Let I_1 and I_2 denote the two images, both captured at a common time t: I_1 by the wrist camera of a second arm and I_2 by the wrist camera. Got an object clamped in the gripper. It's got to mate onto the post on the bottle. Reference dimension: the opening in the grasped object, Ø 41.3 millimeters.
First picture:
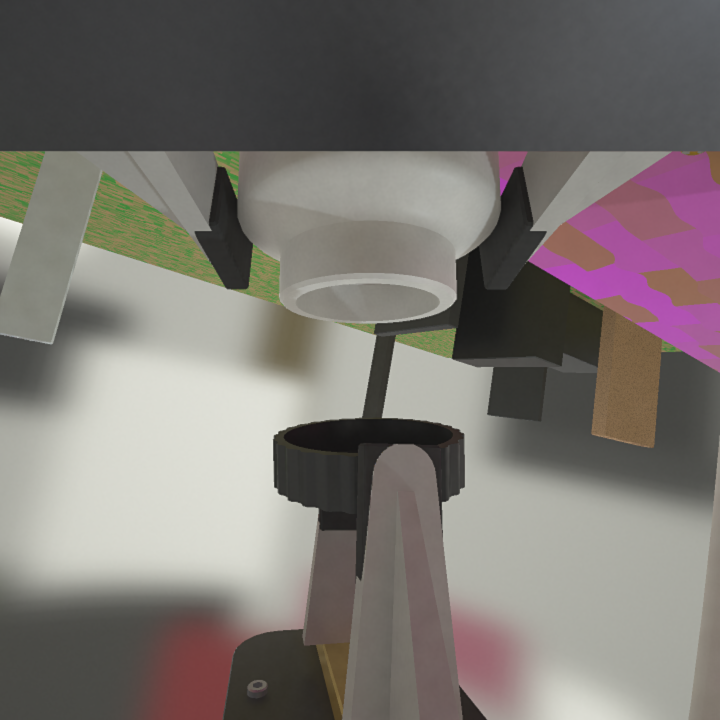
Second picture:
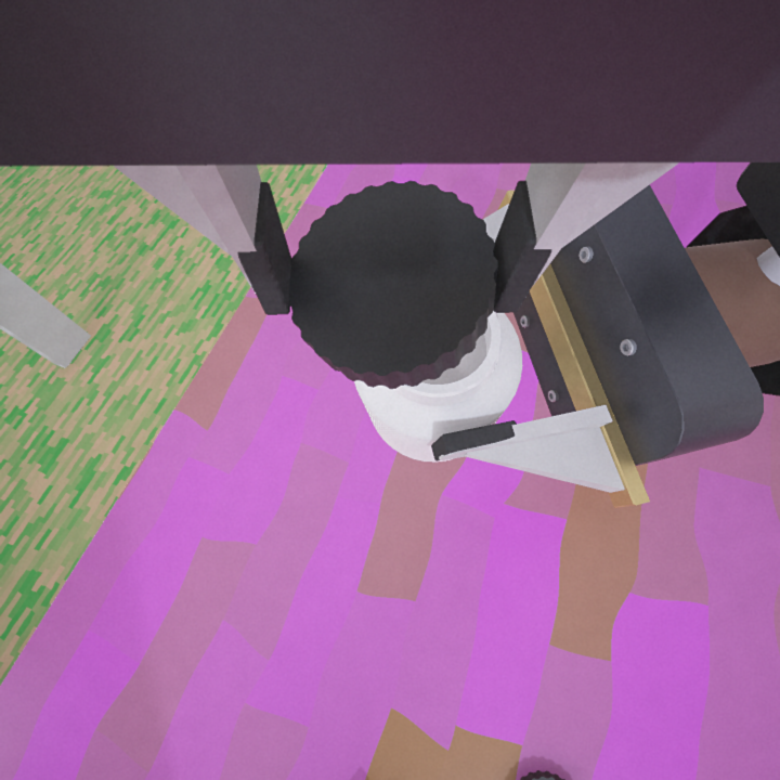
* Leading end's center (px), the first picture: (367, 432)
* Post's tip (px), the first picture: (367, 305)
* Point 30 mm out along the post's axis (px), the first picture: (367, 439)
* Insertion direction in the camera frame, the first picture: [0.00, -0.99, 0.12]
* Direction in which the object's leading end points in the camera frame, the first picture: [-0.02, -1.00, -0.01]
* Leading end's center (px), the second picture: (395, 295)
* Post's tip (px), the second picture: (437, 334)
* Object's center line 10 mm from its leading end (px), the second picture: (387, 274)
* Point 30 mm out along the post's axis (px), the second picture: (441, 280)
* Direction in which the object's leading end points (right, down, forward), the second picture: [0.21, 0.25, 0.95]
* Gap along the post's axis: 29 mm
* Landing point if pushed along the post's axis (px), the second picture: (401, 345)
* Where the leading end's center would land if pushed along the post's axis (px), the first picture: (367, 317)

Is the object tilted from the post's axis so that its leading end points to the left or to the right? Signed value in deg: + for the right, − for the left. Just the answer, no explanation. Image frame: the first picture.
-1

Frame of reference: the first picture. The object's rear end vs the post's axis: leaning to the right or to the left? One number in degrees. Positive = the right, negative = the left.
1

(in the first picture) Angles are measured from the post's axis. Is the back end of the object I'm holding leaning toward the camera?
No.

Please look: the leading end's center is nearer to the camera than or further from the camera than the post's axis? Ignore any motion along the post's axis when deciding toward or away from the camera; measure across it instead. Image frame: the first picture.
Further

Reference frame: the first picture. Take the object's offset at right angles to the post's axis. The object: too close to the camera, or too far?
Too far
